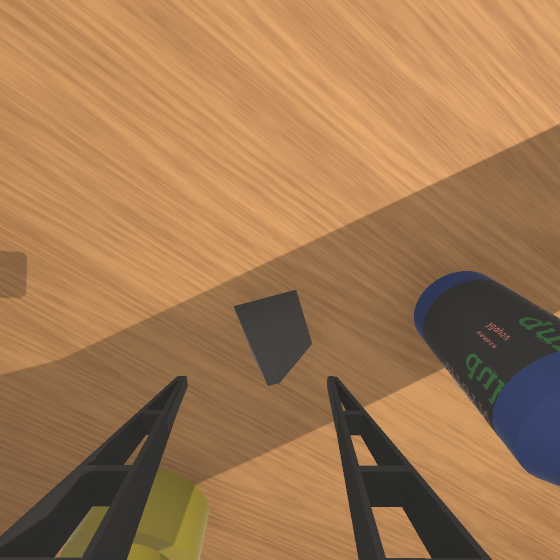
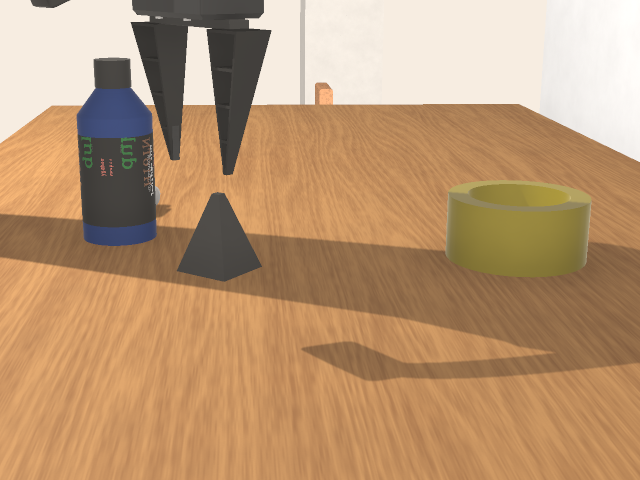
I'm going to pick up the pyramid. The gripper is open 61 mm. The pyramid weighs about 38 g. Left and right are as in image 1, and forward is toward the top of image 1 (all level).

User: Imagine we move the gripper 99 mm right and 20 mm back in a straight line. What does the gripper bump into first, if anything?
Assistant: The bottle
